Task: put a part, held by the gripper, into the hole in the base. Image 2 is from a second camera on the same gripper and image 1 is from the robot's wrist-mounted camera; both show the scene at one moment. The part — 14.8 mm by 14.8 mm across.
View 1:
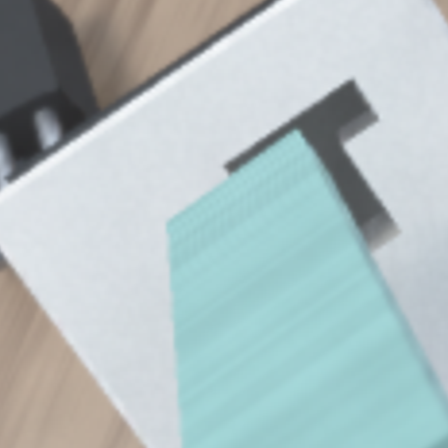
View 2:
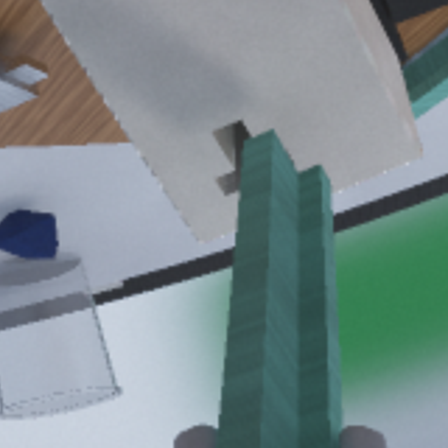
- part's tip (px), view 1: (278, 238)
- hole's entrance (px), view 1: (331, 186)
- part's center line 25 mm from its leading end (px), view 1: (300, 304)
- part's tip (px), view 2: (276, 166)
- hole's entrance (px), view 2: (243, 154)
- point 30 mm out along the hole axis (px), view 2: (247, 258)
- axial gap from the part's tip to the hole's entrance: 8.5 mm
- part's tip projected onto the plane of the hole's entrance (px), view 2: (274, 139)
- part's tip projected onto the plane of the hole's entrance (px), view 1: (279, 229)
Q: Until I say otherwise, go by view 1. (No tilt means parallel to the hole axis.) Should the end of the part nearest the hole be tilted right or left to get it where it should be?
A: right
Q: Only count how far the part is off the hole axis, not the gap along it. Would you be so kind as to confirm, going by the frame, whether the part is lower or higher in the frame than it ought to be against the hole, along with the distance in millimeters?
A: Lower, 4.2 mm
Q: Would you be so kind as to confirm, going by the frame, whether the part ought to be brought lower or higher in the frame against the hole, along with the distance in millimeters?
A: Higher, 4.2 mm
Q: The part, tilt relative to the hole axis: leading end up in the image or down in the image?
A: up
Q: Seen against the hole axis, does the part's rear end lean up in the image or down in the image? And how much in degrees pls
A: 6 degrees down
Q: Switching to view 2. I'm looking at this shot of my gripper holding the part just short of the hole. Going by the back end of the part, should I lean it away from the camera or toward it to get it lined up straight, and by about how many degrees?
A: Away from the camera, 7°
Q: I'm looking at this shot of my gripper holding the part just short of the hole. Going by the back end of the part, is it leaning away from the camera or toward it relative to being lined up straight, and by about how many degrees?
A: Toward the camera, 7°
